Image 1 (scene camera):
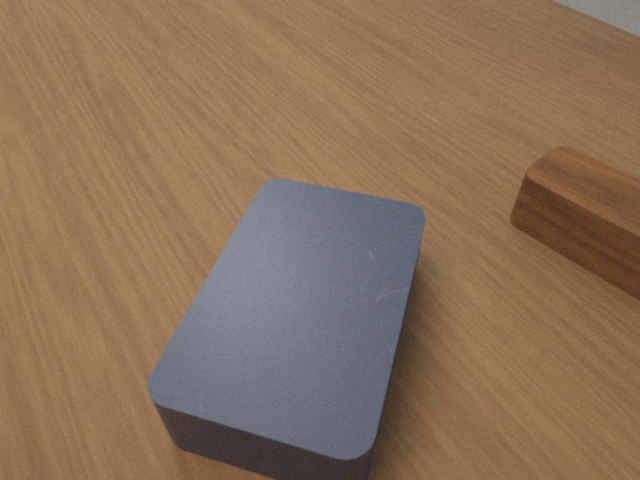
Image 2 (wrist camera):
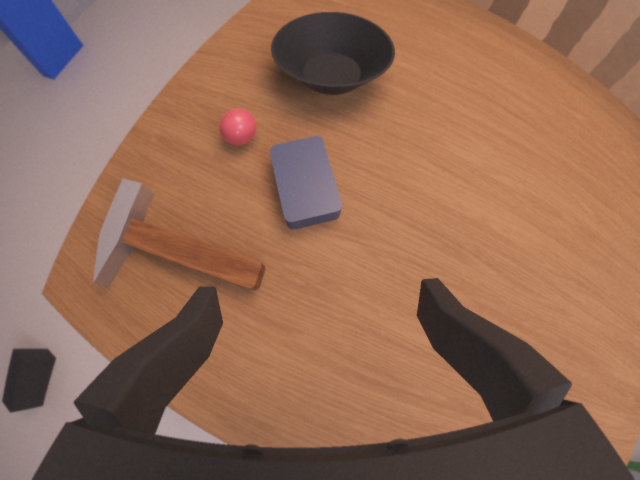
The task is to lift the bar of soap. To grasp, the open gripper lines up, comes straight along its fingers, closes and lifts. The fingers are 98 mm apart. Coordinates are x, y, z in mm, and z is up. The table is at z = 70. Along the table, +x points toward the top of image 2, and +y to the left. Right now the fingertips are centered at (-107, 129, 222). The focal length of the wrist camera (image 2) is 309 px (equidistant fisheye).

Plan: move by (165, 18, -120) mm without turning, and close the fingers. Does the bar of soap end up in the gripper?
No.
